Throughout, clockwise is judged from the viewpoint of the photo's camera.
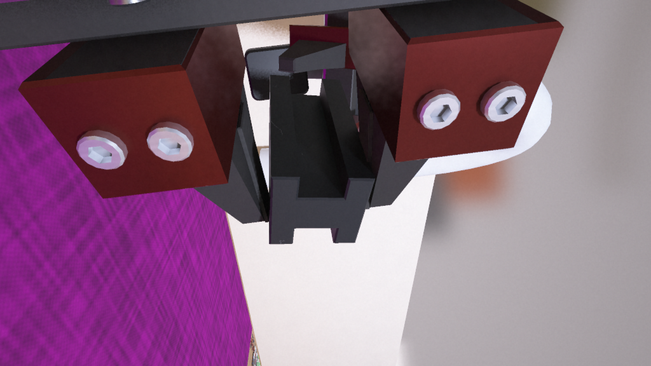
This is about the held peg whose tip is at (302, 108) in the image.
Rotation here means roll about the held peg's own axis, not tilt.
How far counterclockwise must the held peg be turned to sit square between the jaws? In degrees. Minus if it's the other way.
12
